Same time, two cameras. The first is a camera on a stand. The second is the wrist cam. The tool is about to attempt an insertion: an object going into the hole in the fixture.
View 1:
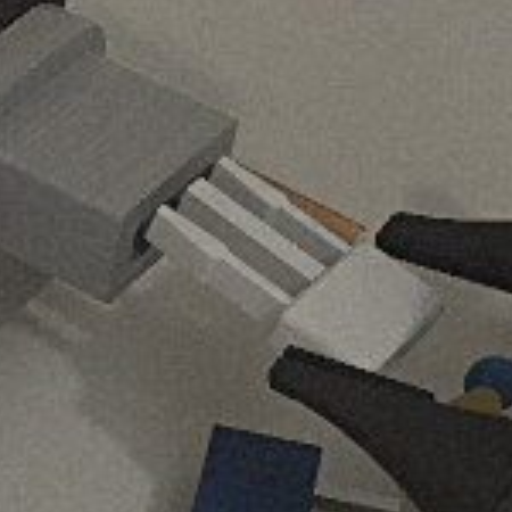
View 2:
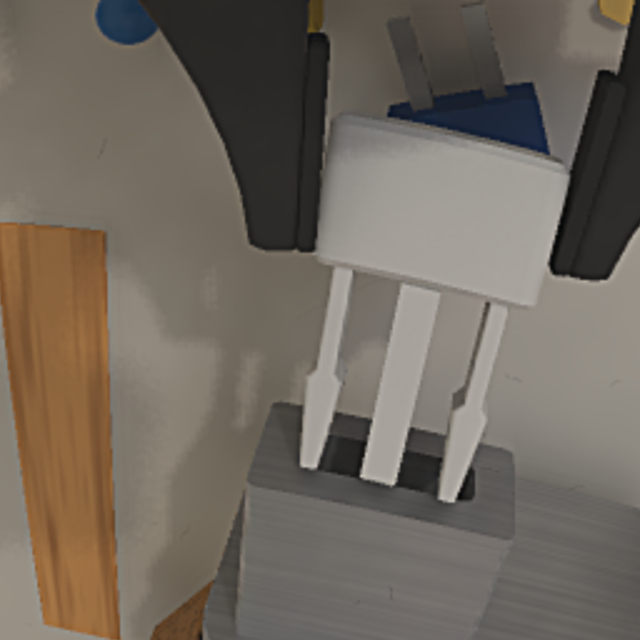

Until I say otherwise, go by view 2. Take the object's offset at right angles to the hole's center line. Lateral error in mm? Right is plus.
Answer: -1 mm
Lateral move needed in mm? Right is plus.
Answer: 1 mm
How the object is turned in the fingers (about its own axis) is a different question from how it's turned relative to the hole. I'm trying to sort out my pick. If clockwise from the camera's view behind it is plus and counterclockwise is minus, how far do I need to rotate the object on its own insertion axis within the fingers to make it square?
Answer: -11°
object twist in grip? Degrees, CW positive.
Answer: +11°
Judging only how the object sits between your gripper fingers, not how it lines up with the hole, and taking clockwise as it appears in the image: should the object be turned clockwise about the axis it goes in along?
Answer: No
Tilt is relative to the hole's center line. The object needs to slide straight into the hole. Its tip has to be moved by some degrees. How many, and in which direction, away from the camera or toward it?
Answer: 12 degrees, away from the camera.
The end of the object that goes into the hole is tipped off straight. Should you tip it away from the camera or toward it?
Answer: away
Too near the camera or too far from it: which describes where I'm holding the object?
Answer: Too near the camera.
